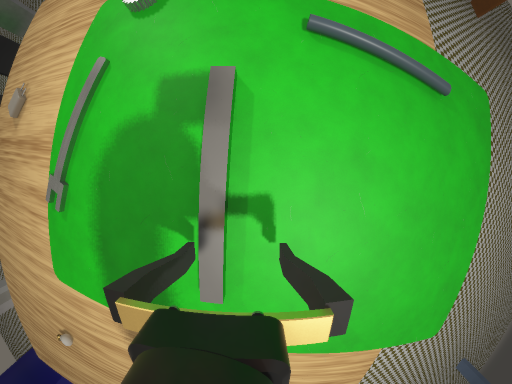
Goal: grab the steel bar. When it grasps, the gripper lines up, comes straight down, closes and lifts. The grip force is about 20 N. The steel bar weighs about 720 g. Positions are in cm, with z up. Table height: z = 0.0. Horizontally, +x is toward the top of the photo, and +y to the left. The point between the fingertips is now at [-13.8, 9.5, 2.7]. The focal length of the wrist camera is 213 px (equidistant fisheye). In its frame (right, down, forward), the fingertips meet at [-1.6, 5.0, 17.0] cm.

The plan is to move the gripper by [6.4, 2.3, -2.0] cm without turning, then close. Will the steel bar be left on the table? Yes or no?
No
